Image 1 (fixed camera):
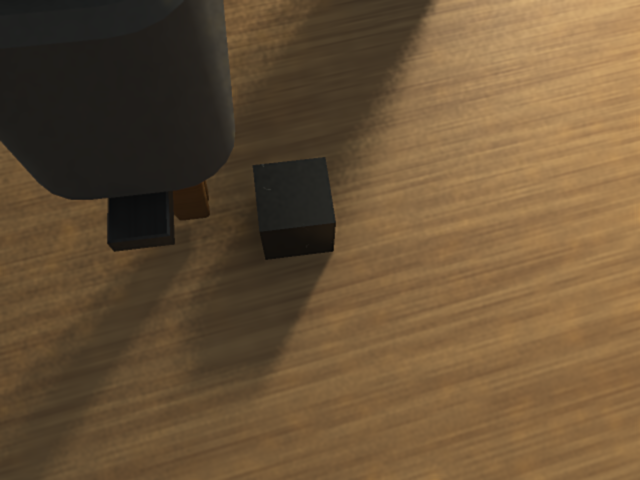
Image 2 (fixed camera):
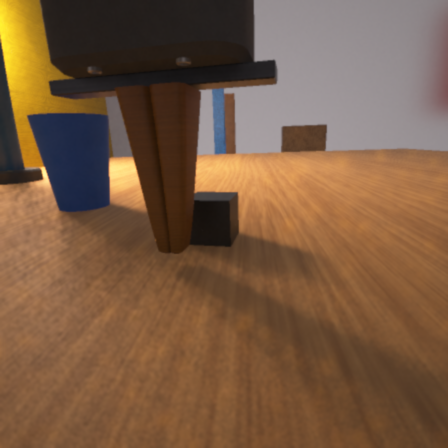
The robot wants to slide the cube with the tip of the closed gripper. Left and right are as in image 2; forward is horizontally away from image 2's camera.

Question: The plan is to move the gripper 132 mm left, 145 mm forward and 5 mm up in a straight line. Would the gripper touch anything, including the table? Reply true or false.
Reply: true
